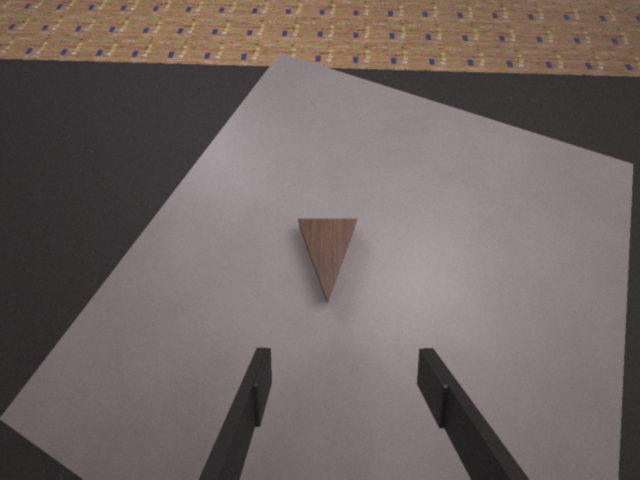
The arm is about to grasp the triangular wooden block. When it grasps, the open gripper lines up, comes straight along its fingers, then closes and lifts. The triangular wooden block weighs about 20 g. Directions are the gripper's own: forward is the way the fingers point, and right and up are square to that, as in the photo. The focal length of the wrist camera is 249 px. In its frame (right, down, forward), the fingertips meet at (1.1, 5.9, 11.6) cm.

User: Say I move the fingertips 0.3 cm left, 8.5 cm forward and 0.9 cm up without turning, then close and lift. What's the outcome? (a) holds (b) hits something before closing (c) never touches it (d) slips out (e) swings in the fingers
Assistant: a
